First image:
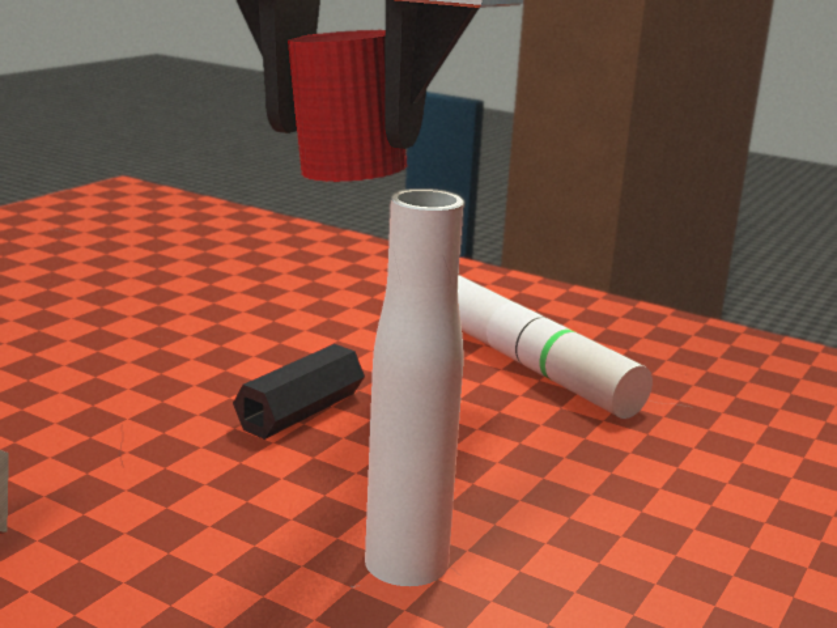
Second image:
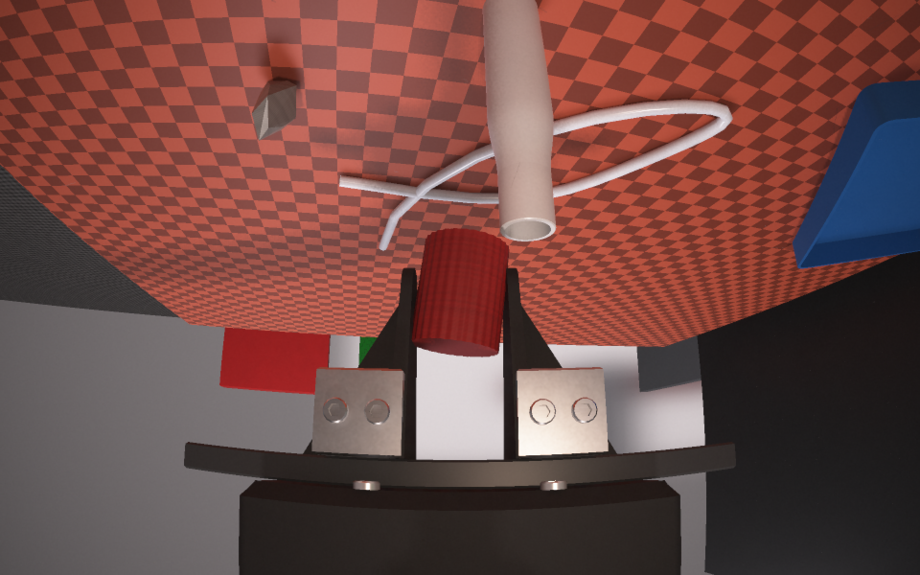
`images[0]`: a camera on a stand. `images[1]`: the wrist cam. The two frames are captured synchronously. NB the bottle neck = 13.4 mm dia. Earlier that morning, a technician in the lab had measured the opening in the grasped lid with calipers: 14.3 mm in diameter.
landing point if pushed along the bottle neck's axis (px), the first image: [353, 189]
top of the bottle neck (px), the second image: [528, 230]
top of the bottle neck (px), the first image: [427, 198]
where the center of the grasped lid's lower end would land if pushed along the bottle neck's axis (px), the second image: [467, 231]
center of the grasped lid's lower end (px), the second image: [467, 246]
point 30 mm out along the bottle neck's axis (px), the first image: [436, 32]
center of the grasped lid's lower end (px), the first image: [354, 169]

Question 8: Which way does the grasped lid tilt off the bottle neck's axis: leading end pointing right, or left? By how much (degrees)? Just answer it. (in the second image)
7 degrees right

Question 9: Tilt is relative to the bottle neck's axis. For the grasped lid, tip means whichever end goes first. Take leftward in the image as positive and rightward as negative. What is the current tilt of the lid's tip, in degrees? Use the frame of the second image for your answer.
-7°
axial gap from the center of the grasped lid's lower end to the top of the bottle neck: 3.7 mm
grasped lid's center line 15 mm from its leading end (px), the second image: [459, 307]
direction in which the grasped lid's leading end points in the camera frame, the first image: [0.07, 0.94, 0.33]
